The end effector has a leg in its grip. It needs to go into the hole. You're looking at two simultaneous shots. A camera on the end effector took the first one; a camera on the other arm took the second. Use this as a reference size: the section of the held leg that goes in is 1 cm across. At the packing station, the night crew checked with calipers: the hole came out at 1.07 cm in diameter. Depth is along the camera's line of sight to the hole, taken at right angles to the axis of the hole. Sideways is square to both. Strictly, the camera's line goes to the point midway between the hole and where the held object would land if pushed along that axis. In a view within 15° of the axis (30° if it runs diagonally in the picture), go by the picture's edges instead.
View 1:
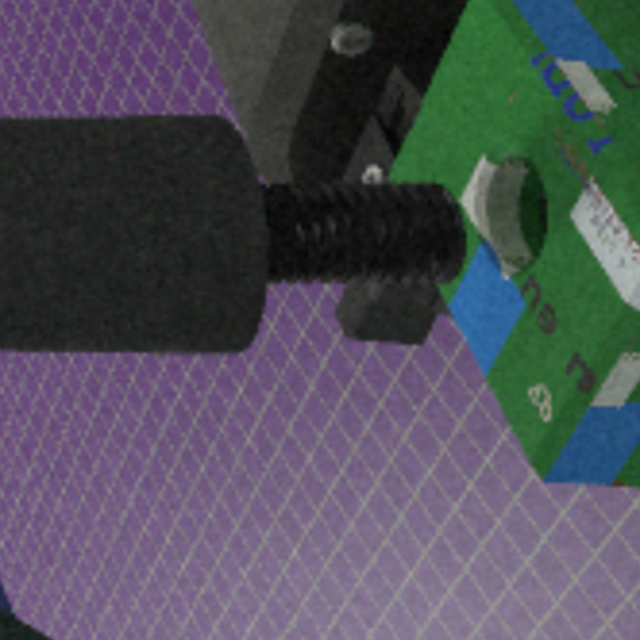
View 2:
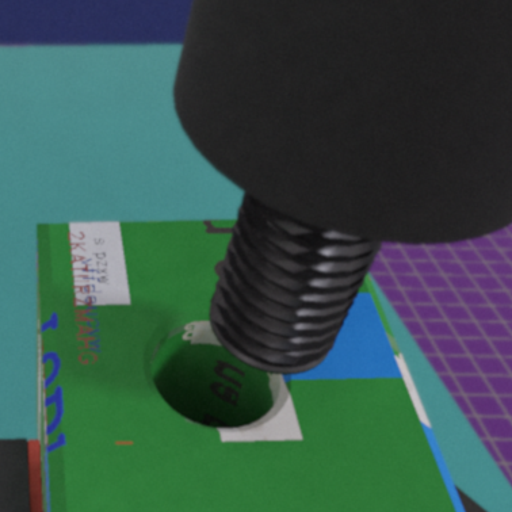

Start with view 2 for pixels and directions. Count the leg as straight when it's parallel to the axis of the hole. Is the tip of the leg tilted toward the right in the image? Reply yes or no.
no

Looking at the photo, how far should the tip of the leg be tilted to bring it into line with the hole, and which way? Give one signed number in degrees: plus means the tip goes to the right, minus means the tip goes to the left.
3°

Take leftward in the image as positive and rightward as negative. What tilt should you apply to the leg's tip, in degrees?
-3°

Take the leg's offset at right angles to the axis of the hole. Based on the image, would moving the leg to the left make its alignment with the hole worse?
No

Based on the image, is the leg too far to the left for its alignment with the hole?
No

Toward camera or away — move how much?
1 mm toward the camera.

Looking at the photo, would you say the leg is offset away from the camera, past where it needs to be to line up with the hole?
Yes

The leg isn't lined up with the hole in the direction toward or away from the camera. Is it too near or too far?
Too far

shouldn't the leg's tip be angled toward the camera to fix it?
no

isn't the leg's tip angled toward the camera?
yes

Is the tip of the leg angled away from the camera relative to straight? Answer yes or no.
no
